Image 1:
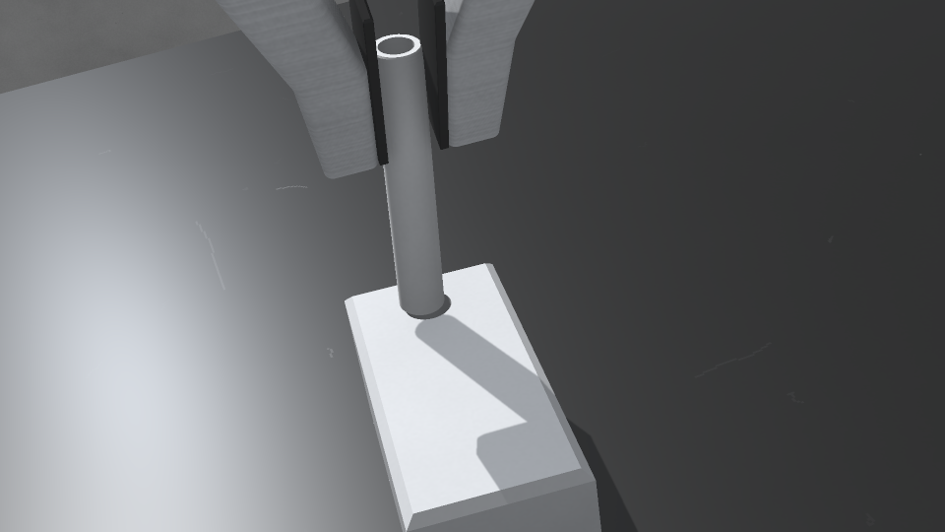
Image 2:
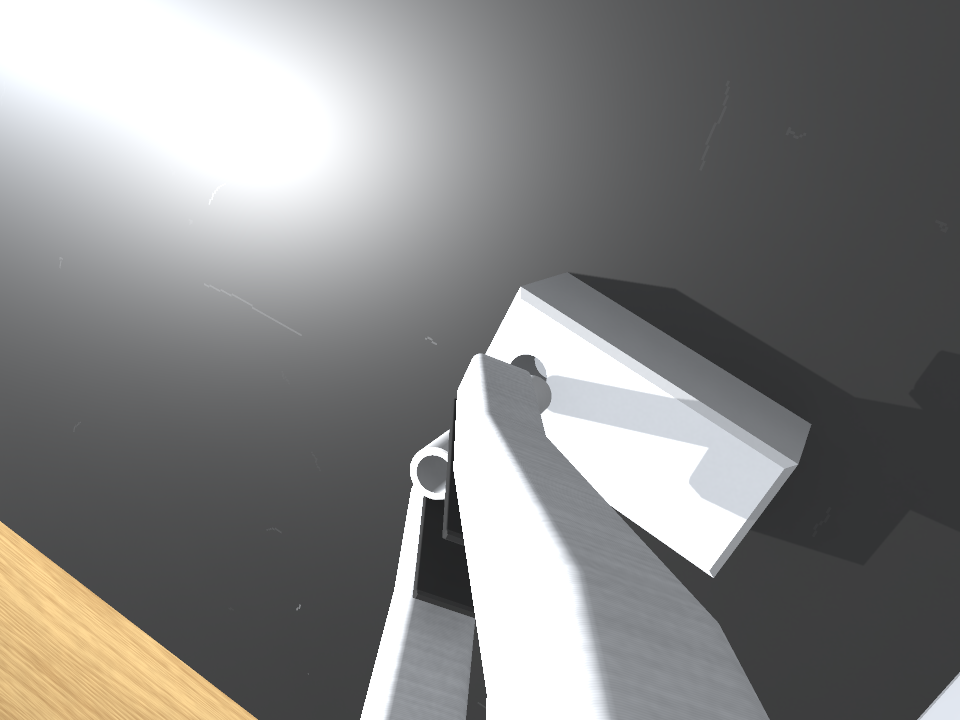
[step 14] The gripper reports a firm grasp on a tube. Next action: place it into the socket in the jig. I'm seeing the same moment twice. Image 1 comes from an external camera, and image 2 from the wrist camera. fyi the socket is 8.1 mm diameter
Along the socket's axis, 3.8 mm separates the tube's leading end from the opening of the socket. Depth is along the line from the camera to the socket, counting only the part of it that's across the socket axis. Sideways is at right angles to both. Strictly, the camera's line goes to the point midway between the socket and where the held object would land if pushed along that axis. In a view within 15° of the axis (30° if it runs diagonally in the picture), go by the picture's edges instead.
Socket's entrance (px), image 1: (428, 305)
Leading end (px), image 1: (421, 300)
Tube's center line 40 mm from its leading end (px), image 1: (400, 93)
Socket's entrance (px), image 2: (527, 374)
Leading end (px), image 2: (532, 394)
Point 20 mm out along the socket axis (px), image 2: (483, 399)
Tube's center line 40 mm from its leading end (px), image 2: (455, 457)
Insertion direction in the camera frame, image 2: [0.44, -0.20, 0.88]
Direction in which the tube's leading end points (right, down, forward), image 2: [0.34, -0.19, 0.92]
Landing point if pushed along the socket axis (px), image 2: (539, 390)
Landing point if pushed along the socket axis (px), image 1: (425, 318)
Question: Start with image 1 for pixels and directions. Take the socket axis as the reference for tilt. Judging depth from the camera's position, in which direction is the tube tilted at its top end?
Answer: Toward the camera's position
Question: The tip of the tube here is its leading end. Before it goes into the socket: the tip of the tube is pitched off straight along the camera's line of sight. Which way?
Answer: Away from the lens
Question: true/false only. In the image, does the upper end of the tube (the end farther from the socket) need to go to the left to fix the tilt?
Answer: true
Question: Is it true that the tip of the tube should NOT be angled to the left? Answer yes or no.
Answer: yes
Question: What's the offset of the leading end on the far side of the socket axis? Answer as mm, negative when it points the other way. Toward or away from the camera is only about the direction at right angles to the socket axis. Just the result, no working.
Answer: -4
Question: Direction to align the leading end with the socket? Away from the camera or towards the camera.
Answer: Away
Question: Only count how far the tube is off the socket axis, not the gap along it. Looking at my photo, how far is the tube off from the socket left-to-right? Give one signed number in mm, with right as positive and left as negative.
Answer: -1 mm
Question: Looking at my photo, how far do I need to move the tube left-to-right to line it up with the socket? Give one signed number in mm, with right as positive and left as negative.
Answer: +1 mm
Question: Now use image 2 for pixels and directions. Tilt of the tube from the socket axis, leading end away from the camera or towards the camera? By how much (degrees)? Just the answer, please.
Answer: Away, 6°
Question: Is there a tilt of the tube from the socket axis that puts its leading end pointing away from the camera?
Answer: Yes
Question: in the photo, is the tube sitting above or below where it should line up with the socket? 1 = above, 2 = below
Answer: 2
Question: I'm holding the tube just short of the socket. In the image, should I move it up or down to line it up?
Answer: up
